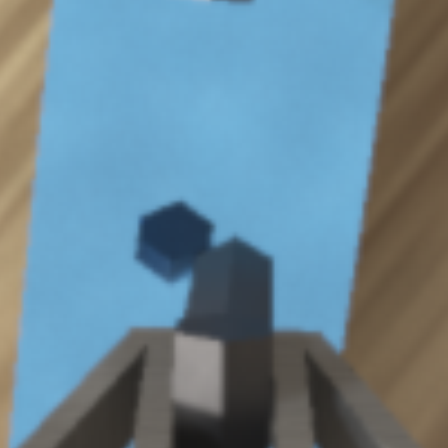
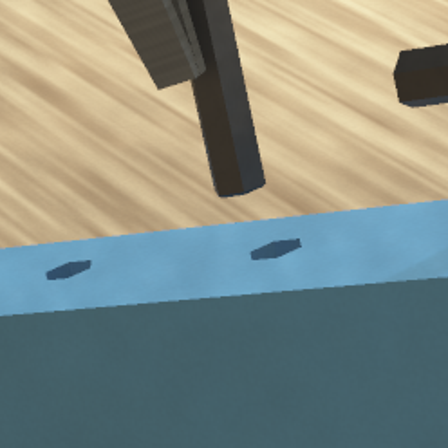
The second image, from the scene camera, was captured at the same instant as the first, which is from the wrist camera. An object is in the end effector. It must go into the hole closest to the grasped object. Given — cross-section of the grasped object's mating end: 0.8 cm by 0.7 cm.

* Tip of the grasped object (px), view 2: (240, 190)
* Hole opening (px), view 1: (175, 242)

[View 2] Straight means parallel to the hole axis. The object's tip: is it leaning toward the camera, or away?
toward

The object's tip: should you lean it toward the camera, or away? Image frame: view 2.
away
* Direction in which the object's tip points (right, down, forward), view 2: [0.27, 0.88, 0.38]
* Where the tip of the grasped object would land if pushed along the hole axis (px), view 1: (231, 249)
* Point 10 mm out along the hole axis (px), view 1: (174, 266)
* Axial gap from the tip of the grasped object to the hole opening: 11.3 mm
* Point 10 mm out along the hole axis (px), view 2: (260, 185)

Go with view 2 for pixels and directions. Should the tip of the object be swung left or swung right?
It should be swung right.

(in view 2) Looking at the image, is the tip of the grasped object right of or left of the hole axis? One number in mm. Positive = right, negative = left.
-2.8

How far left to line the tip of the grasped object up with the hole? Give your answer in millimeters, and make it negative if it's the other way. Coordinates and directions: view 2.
-2.8
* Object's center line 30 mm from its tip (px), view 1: (224, 373)

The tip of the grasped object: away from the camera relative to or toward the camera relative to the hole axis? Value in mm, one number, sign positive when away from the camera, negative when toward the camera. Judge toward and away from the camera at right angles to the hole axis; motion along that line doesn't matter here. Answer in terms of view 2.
-4.7

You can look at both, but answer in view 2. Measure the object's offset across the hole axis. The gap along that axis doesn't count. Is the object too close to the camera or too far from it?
Too close
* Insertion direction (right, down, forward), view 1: [-0.01, -0.31, 0.95]

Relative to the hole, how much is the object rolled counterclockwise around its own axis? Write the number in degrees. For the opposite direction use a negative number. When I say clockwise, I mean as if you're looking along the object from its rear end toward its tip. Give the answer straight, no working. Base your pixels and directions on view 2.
6
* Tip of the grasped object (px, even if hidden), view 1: (234, 277)
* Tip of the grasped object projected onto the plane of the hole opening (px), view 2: (258, 263)
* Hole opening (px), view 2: (275, 249)
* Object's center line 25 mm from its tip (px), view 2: (203, 17)

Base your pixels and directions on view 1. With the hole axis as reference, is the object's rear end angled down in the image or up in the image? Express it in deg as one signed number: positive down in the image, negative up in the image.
-1

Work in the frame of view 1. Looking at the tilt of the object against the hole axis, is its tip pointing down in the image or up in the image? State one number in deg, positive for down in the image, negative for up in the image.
1

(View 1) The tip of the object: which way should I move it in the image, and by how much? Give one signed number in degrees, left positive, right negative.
3°

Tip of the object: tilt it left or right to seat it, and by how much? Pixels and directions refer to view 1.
Left by 3°
